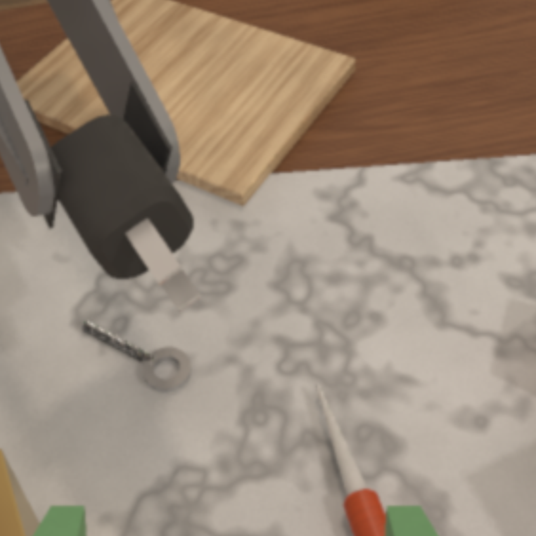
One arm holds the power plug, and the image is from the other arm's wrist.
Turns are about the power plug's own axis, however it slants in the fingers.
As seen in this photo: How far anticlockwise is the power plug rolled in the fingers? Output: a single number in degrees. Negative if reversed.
28.9
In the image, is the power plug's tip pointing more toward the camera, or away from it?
Toward
